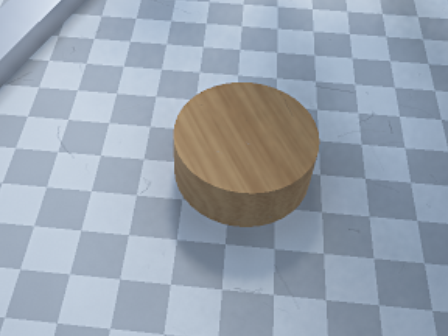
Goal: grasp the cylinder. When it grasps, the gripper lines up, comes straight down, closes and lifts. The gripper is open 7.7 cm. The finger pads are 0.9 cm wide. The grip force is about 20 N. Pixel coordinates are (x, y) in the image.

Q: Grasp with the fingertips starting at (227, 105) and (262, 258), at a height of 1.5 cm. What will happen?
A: A finger hits the cylinder on the way in.
